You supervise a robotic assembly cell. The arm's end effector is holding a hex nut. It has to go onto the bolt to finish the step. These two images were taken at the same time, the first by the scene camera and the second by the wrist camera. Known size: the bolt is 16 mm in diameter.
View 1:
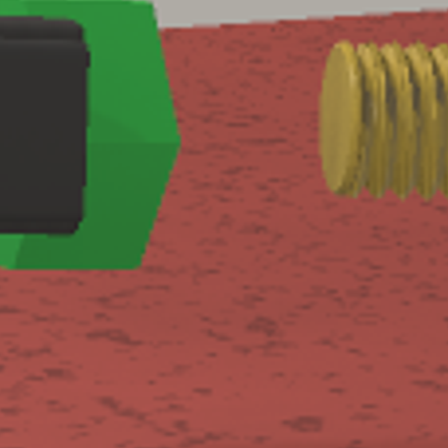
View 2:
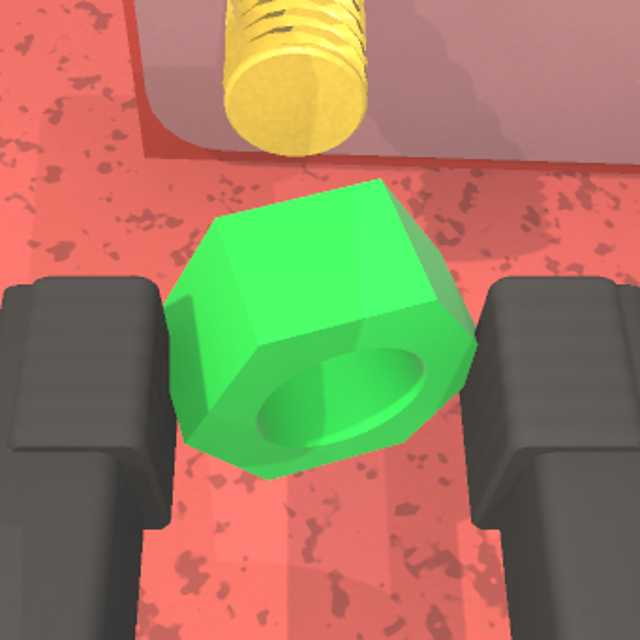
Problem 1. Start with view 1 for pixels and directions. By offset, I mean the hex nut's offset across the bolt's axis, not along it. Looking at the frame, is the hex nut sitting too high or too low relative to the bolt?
Too low
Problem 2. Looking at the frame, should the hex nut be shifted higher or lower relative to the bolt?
Higher
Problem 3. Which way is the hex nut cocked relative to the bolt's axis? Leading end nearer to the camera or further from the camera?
Further
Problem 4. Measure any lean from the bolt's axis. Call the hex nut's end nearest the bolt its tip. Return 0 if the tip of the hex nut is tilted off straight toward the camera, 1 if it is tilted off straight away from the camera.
1
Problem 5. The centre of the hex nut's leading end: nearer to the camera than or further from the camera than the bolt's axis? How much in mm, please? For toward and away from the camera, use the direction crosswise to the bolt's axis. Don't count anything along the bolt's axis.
0 mm
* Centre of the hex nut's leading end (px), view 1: x=114, y=128
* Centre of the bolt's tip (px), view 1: x=335, y=119
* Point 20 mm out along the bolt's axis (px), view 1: x=137, y=114
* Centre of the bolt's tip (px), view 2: x=295, y=108
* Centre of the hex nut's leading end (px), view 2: x=297, y=285
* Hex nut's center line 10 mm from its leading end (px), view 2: x=329, y=369
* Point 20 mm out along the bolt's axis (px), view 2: x=295, y=258
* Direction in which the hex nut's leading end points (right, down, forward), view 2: [-0.30, -0.85, 0.44]
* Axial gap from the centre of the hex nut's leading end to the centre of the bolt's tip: 22 mm
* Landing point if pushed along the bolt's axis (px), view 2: x=297, y=117
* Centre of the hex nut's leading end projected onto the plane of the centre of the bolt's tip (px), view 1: x=335, y=132
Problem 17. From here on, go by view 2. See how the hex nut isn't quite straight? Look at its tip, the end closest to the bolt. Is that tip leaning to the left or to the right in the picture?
Left
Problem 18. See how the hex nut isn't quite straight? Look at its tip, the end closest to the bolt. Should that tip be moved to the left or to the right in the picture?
Right
